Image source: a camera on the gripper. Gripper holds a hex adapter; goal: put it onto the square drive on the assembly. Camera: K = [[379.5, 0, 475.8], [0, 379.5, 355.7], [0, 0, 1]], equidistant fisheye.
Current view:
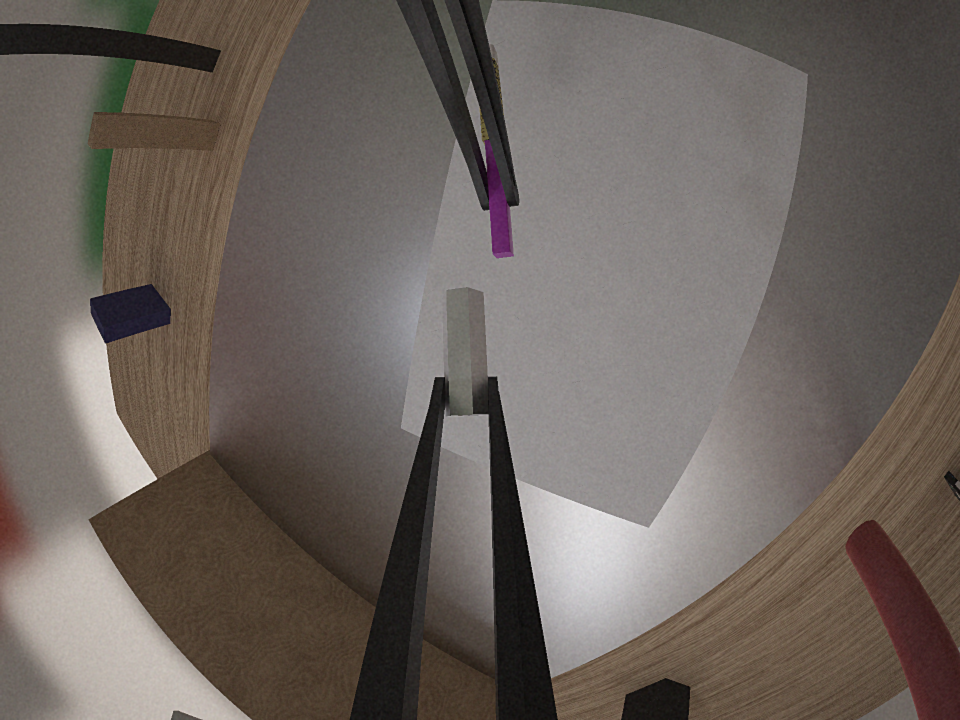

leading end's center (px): (462,294)
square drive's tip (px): (503,255)
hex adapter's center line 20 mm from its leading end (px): (464,347)
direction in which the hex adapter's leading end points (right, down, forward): [-0.04, -0.98, 0.18]
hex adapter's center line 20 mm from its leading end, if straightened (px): (465,348)
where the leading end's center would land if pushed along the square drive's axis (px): (461,264)
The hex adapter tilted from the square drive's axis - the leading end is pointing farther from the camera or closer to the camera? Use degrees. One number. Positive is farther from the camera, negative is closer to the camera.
9
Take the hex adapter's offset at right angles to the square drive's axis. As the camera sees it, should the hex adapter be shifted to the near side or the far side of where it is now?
the near side
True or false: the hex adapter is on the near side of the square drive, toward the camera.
False
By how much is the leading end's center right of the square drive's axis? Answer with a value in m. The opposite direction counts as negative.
-0.0153
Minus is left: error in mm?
-15.3 mm
